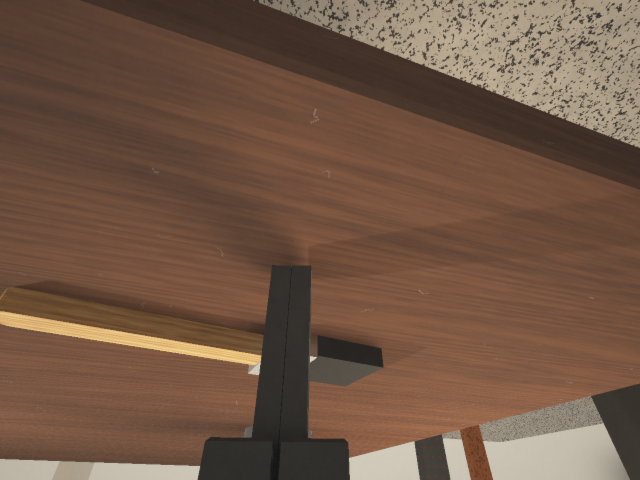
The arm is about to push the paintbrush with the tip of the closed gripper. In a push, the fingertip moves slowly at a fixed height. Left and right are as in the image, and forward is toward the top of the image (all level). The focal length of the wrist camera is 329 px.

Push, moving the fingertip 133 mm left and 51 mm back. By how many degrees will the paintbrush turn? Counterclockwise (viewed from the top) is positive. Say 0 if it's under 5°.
17
